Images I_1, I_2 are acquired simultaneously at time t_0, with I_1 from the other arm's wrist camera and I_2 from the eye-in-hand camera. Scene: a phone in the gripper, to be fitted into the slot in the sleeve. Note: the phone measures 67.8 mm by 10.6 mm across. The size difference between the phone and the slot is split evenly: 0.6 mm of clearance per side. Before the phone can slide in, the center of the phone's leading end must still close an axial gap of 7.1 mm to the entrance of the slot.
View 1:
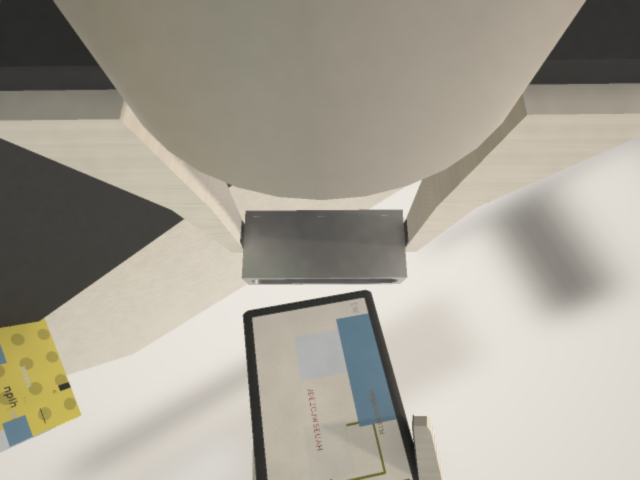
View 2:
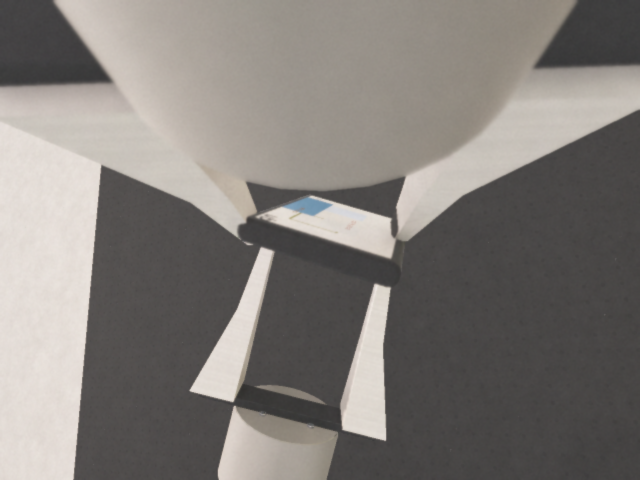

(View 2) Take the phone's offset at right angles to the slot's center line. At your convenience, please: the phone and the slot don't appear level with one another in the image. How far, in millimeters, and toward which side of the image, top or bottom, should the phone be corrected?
Toward the bottom, 19 mm
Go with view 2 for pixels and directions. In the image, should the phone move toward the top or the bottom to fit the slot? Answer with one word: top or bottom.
bottom
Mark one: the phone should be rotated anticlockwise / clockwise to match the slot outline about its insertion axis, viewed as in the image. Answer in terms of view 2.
anticlockwise
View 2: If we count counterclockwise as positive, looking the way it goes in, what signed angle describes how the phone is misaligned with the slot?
-2°
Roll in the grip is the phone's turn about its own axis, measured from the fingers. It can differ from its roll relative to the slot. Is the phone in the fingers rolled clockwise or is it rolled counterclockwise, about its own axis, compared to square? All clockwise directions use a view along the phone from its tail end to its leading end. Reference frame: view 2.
Clockwise
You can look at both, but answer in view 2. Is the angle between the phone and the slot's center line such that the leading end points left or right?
Right
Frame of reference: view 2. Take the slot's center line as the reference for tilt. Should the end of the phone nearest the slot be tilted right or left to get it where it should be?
left
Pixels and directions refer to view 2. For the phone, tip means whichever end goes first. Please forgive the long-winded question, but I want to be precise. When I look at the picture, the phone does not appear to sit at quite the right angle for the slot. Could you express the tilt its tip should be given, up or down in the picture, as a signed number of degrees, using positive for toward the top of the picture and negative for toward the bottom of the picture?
-12°
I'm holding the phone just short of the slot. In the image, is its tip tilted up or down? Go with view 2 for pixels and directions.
Up
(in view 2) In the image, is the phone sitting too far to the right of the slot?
Yes
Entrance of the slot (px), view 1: (324, 281)
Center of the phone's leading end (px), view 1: (307, 302)
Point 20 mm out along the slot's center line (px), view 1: (324, 324)
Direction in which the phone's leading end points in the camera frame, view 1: [-0.18, -0.83, 0.53]
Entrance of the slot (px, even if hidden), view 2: (331, 245)
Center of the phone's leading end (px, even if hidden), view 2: (354, 215)
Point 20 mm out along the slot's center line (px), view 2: (332, 245)
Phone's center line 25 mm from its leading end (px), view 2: (347, 221)
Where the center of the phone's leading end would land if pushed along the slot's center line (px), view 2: (353, 216)
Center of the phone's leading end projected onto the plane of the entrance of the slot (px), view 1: (307, 289)
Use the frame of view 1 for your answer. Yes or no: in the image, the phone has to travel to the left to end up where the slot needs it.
No
